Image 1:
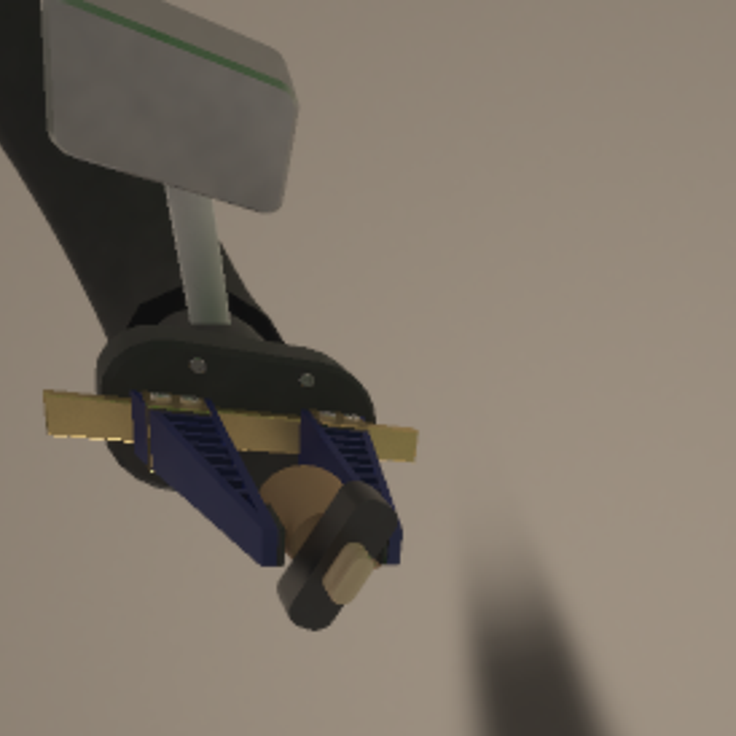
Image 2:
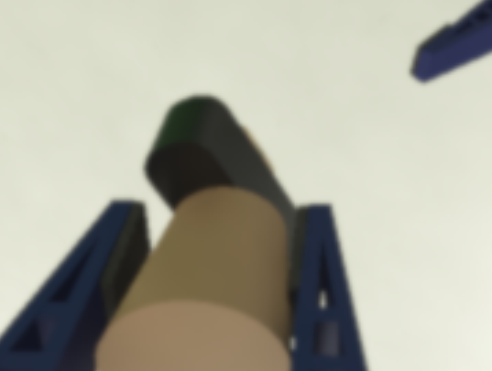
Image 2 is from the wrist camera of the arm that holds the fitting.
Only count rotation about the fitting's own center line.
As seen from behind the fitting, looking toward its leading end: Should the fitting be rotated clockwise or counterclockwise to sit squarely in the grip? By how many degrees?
Clockwise, 28°
